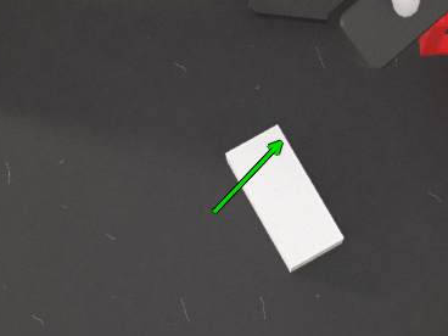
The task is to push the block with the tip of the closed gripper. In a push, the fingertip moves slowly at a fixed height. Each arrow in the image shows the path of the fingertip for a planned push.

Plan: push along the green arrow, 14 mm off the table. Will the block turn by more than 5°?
Yes
